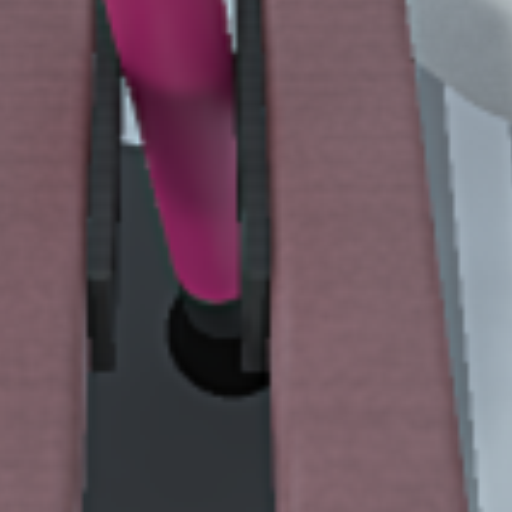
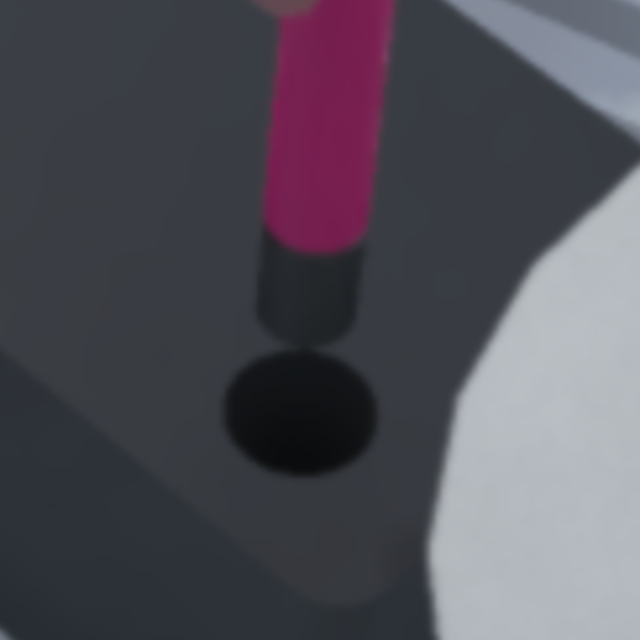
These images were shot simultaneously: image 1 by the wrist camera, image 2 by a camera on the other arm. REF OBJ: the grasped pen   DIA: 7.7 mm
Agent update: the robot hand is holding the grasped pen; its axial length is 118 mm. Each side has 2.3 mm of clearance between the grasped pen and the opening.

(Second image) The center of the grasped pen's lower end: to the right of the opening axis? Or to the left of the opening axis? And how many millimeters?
0.3 mm left
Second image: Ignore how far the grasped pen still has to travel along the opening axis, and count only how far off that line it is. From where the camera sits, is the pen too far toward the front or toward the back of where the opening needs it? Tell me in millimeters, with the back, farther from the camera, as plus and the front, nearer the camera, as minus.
+0.9 mm
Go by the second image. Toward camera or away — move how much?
0.9 mm toward the camera.
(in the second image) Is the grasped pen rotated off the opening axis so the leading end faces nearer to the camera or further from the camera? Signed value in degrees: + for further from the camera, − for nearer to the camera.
-5
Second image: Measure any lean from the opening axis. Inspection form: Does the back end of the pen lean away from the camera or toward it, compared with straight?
The back end leans 5° away from the camera.
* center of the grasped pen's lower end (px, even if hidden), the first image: (227, 299)
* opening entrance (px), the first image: (231, 331)
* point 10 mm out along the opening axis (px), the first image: (234, 296)
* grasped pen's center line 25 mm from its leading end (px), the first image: (207, 202)
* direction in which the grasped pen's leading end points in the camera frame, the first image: [0.08, 0.54, 0.84]
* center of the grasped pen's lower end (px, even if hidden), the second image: (305, 318)
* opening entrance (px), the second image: (300, 412)
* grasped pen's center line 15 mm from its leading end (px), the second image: (319, 183)
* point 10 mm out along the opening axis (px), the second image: (307, 336)
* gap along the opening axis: 11.1 mm
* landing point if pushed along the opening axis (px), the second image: (297, 403)
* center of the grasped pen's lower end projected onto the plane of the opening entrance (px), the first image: (224, 338)
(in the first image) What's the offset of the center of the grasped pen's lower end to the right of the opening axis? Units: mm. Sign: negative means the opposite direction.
-0.6
